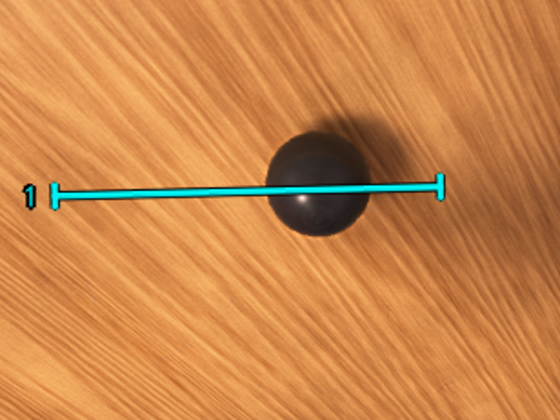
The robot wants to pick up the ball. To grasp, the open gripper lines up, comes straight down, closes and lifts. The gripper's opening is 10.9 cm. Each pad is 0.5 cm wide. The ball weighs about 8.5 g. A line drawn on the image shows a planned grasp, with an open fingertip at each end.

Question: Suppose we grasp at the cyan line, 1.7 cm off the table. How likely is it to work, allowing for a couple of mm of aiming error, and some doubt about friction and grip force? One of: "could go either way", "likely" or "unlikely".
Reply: likely
